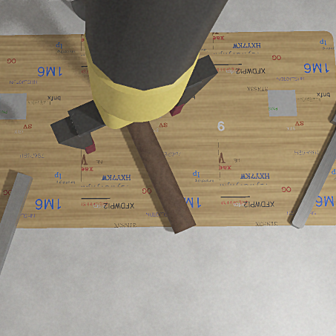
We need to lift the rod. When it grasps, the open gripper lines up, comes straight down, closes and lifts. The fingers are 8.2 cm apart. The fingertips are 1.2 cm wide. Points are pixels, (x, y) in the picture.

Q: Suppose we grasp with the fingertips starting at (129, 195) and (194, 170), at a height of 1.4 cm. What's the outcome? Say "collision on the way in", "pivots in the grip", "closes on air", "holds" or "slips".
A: holds
